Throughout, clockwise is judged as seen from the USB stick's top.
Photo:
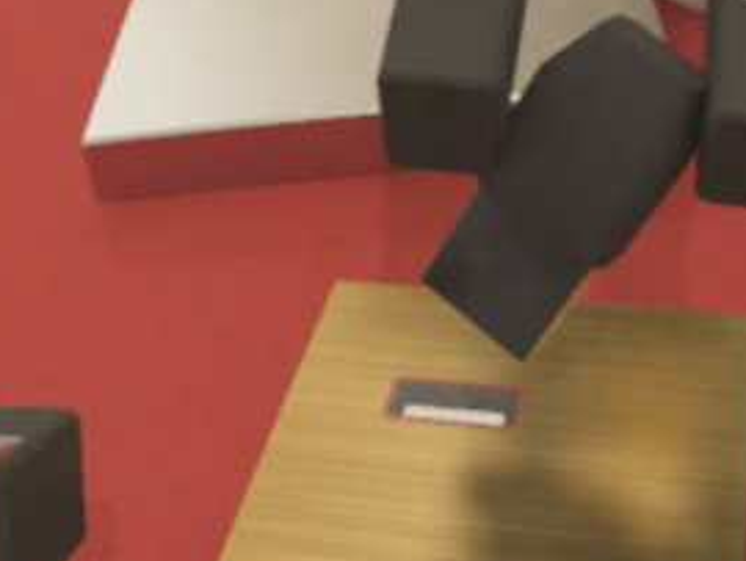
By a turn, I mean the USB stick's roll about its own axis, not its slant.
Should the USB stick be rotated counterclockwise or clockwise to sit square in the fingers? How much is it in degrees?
Counterclockwise, 20°
